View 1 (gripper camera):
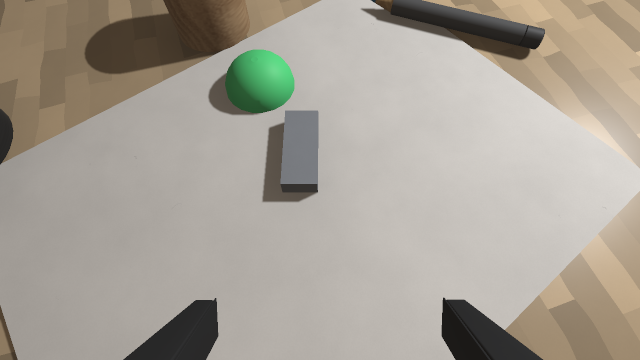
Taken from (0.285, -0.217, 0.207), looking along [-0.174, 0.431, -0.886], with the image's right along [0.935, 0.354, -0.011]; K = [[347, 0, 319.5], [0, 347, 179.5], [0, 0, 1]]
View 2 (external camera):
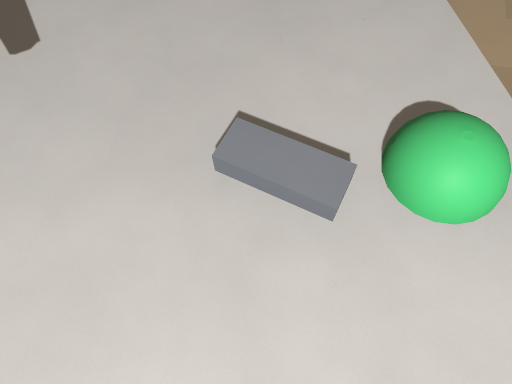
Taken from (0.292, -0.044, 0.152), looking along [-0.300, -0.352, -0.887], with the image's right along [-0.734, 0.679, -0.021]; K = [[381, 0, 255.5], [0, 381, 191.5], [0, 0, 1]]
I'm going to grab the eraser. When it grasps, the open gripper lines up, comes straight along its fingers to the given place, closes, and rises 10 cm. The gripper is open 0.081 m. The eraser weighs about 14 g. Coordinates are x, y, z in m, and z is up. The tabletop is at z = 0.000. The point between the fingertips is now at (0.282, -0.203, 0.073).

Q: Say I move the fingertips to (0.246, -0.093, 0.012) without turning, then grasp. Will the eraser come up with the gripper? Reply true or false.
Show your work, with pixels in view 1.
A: Open fingertips: (274, 143) and (395, 142)
Their height above the table: 0.012 m
Way in: clear.
The fingers overlap it by 0.006 m from their tips.
Width at the pads: 0.022 m
Once gripped, the pads press on it head-on.
Weight: about 14 g
Center of mass: (300, 150)
The pads can hold that.
Answer: true

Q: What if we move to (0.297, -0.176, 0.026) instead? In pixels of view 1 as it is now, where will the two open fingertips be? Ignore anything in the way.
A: (293, 285) and (454, 284)

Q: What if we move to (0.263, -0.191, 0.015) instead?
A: (226, 293) and (378, 292)
